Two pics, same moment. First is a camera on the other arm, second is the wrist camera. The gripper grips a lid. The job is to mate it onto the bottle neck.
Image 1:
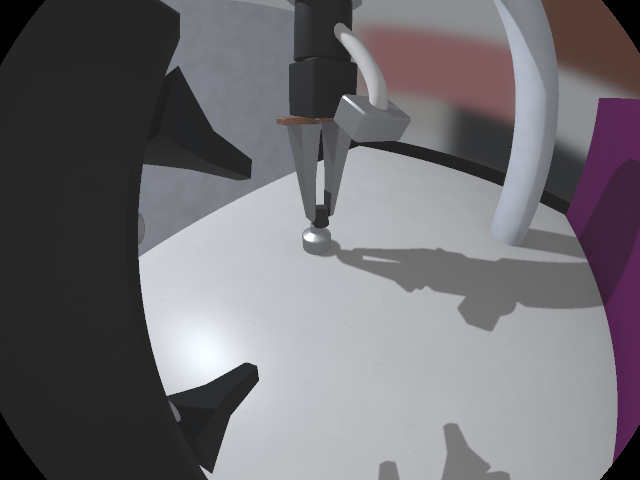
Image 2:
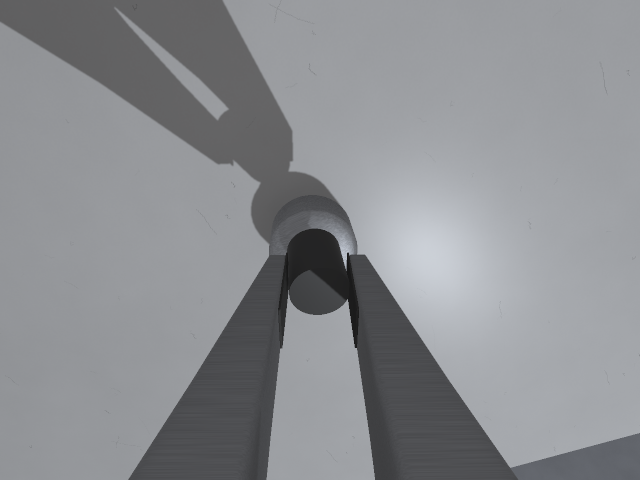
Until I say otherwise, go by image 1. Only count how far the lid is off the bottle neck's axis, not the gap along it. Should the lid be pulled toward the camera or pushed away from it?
pushed
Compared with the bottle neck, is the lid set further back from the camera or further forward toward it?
Further forward
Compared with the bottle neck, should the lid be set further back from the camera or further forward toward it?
Further back
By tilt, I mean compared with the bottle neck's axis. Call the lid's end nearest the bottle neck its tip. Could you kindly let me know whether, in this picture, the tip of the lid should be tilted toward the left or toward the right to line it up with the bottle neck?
The tip should be tilted toward the left.
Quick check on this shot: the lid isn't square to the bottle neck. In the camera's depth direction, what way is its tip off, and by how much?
Toward the camera, 4.8°
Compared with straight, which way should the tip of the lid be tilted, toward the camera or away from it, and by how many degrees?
Away from the camera, 4.8°
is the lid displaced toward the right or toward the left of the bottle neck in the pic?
toward the right
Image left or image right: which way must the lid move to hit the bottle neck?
Image left
